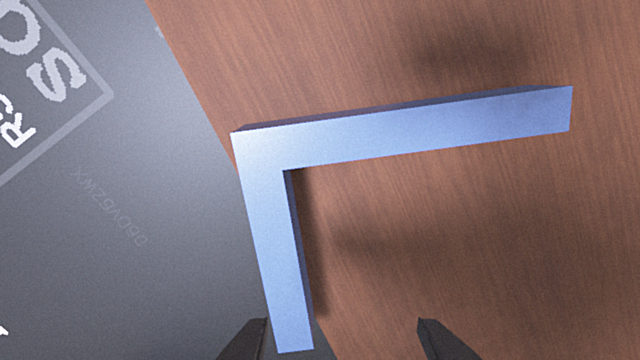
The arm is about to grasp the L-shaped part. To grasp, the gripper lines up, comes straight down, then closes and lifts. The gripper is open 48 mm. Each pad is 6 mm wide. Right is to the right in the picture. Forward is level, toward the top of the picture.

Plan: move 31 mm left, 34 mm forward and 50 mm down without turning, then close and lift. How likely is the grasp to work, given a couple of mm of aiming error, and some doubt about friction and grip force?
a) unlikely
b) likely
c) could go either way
b

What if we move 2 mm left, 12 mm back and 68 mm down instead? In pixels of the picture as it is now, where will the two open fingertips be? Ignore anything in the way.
(282, 250) and (372, 251)

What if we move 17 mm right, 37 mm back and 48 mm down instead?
(318, 315) and (414, 315)

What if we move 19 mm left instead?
(208, 324) and (358, 325)
